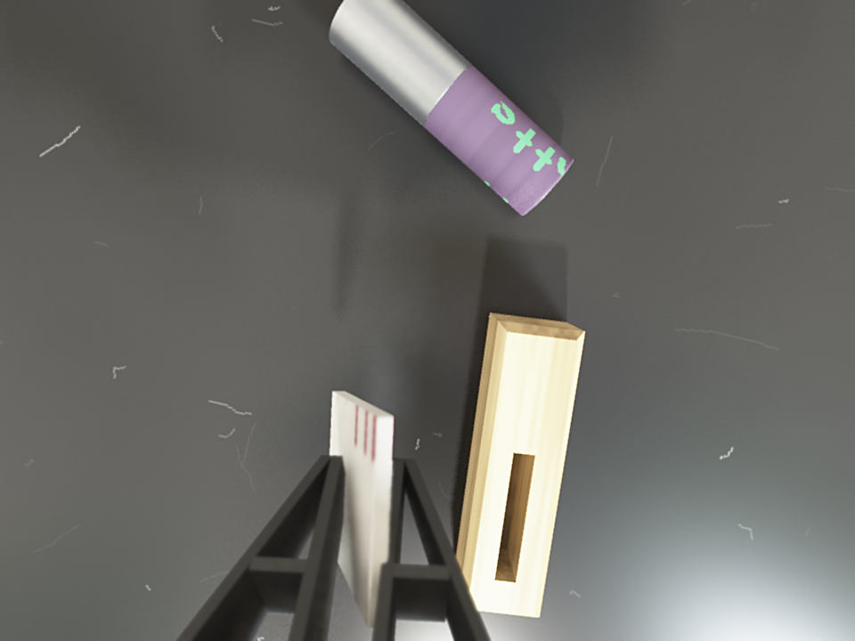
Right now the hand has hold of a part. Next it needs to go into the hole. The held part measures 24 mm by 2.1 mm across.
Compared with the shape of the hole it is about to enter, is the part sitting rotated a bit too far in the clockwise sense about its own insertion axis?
No
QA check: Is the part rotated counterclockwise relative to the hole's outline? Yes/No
Yes
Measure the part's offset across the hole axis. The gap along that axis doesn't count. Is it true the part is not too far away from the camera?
Yes
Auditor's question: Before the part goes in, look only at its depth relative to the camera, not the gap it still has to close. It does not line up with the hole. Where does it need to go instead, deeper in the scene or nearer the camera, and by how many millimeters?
Deeper in the scene, 16.5 mm
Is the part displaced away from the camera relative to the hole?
No
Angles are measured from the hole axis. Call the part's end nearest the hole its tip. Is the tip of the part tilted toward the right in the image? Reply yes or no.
no
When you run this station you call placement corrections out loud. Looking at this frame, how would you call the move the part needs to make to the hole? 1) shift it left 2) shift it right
2
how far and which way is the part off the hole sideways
32.0 mm left
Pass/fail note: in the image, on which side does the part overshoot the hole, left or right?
Left
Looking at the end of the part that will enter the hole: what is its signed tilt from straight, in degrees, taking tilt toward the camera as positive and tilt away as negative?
-8.1°
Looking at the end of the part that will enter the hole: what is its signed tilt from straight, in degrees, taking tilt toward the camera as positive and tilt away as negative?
-8.1°
